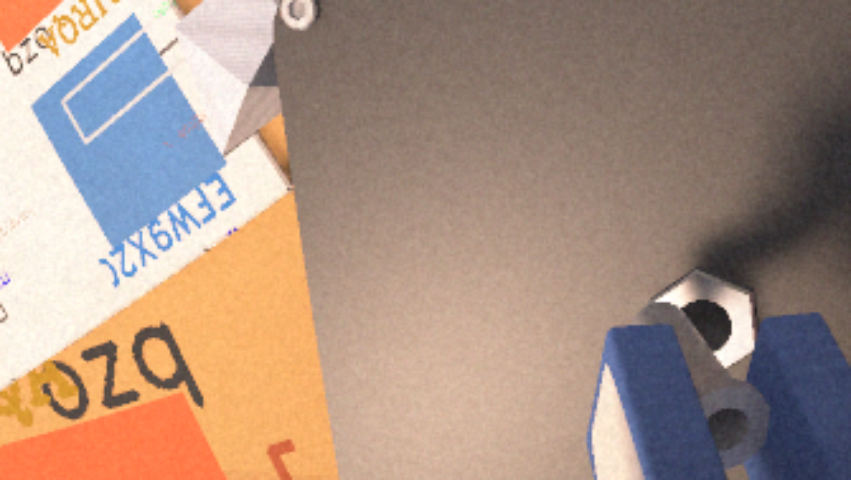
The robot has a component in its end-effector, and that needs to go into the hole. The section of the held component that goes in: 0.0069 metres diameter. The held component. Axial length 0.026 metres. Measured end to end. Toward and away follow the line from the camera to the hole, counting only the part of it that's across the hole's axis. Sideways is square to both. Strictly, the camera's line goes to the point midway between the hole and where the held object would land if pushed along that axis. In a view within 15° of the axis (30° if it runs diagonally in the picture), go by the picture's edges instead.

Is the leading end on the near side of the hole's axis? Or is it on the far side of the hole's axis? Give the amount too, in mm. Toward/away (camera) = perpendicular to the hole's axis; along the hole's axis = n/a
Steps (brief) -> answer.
Leading end at [658, 328], hole at [702, 327]
Gap along the axis ≈ 7.7 mm
Pushed straight in, it lands at [670, 307]
Its miss has a component of 4.2 px to the near side
Scale that way ≈ 7.66 px/mm
Offset = 4.2 / 7.66 = 0.5 mm
So: 0.5 mm to the near side
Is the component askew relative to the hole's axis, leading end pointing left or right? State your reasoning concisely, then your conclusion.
Leading end at [658, 328]
20 mm back along its center line: [707, 402]
If it were straight, that would be at [618, 394]
The difference has a component of 81.9 px right
At about 9.85 px/mm, that's 81.9 / 9.85 = 8.3 mm
Its back end leans asin(8.3 / 20) = 25° that way, so its leading end points left
So: left
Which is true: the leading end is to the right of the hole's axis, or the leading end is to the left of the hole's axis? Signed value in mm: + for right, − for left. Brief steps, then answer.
Leading end at [658, 328], hole at [702, 327]
Gap along the axis ≈ 7.7 mm
Pushed straight in, it lands at [670, 307]
Its miss has a component of 37.1 px left
Scale that way ≈ 8.06 px/mm
Offset = 37.1 / 8.06 = 4.6 mm
So: -4.6
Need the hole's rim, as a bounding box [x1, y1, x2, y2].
[672, 299, 732, 354]
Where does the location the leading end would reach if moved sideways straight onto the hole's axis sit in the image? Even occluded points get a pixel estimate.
[691, 349]
